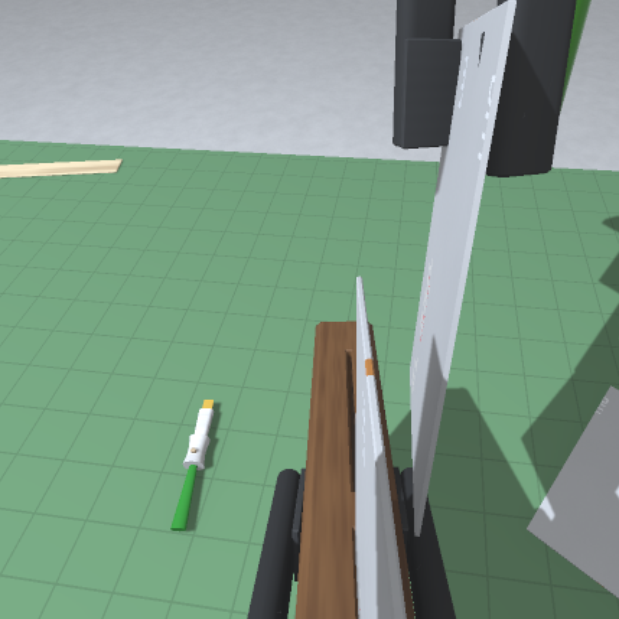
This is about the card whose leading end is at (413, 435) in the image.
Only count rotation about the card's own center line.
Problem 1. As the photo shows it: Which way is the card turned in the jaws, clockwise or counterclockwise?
clockwise

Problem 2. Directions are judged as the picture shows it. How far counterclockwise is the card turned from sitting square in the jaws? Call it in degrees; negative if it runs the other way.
-27

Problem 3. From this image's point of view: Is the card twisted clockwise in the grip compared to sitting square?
yes

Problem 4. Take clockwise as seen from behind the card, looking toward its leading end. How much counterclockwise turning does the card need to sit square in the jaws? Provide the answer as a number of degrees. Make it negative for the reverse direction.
27
